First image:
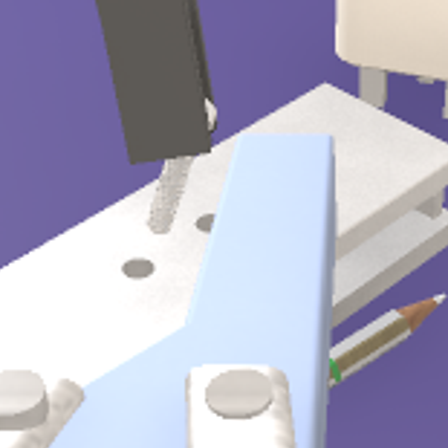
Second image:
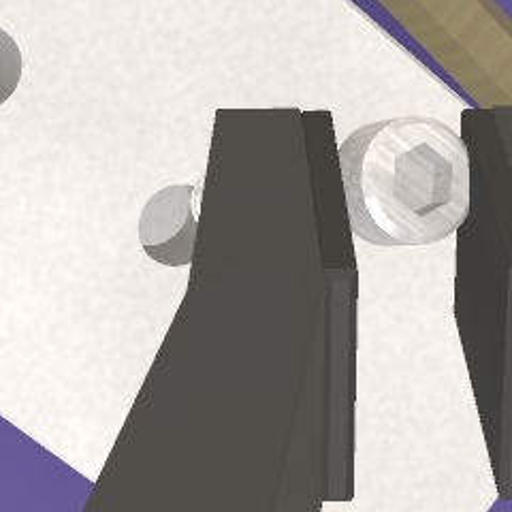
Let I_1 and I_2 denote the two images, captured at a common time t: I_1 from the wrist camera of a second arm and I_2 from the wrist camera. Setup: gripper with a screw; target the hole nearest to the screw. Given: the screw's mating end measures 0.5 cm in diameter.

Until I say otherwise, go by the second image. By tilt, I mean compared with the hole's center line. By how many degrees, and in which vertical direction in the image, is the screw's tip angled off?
16° down
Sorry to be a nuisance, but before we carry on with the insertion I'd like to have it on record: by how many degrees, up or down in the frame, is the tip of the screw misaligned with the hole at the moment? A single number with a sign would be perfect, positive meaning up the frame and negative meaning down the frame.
-16°
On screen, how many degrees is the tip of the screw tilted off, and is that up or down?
16°, down
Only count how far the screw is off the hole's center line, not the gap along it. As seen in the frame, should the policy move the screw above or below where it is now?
Below
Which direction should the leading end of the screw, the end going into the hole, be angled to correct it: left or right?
right
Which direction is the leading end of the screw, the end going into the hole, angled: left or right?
left
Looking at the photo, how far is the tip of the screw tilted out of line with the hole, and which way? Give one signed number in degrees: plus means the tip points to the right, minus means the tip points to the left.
-4°
